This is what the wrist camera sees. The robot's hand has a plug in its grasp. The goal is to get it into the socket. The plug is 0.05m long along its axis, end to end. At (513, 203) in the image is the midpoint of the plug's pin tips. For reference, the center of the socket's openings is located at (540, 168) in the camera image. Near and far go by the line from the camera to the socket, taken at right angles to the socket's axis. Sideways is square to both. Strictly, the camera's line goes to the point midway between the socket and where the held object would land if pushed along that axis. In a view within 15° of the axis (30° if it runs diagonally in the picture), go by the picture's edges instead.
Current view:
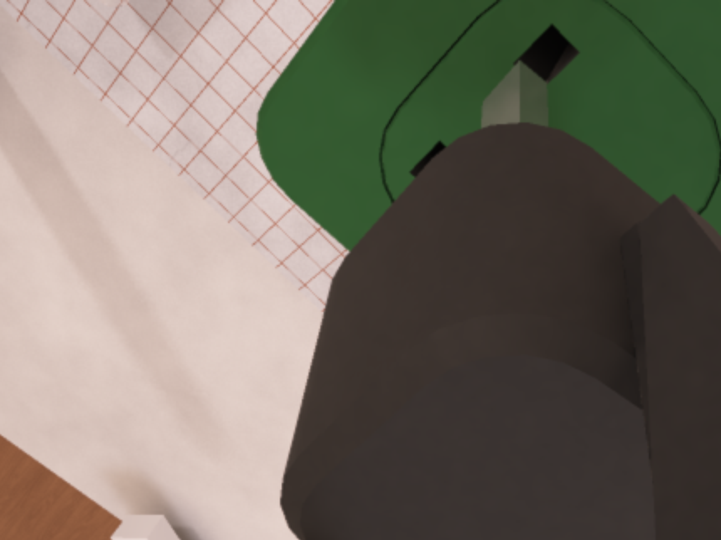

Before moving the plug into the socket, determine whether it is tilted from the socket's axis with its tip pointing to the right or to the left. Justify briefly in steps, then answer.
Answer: Tip at (513, 203)
50 mm back along its center line: (509, 518)
If it were straight, that would be at (362, 486)
The difference has a component of 144.1 px to the right
At about 11.78 px/mm, that's 144.1 / 11.78 = 12.2 mm
Its back end leans asin(12.2 / 50) = 14° that way, so its tip points to the left
=> left

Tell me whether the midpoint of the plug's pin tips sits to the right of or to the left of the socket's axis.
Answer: left
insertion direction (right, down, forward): [0.30, -0.63, 0.71]
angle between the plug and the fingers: 0°
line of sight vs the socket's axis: 30°
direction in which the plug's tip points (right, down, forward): [0.05, -0.68, 0.73]

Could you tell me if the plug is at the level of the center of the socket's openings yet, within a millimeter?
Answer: no
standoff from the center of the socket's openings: 10.9 mm
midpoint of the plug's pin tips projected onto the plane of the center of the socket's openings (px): (535, 163)
